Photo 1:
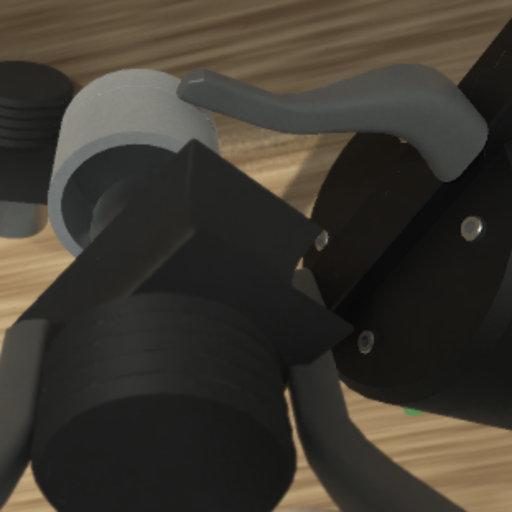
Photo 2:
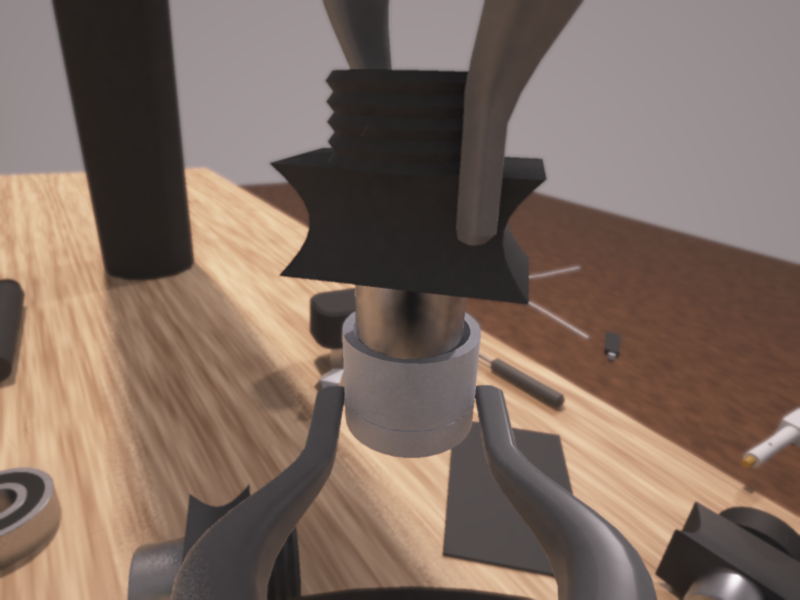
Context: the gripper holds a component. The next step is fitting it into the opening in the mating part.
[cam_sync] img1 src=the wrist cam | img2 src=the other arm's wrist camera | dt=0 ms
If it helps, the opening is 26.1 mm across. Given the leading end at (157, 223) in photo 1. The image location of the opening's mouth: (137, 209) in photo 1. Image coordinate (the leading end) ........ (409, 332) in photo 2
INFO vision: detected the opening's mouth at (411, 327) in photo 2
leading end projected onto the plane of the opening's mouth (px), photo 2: (409, 336)
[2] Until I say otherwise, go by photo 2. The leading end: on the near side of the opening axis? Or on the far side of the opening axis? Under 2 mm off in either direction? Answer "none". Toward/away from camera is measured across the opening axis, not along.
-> near side
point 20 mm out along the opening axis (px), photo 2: (414, 241)
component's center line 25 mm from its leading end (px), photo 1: (160, 325)
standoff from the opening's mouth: 0.8 mm
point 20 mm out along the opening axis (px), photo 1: (135, 286)
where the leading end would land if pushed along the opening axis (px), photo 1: (157, 220)
